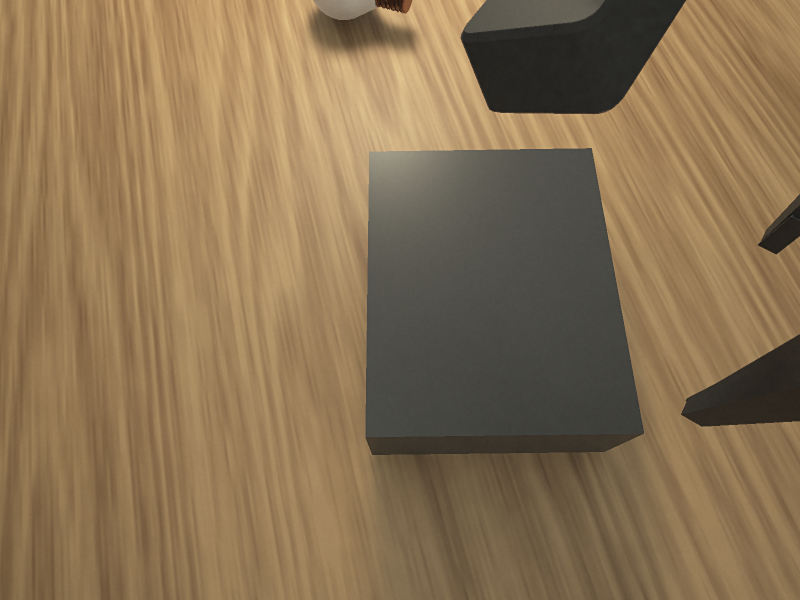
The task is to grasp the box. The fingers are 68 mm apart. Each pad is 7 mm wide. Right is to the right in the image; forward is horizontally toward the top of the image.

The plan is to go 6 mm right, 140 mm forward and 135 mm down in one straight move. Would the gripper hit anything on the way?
Yes.
